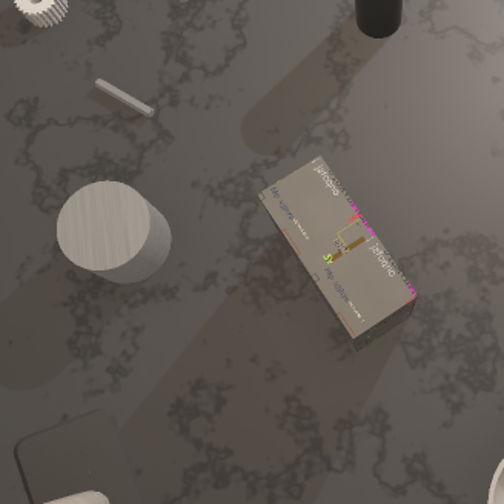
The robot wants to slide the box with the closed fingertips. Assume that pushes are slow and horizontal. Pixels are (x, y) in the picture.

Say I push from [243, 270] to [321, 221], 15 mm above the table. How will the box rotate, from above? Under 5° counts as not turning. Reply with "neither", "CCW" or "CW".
CW
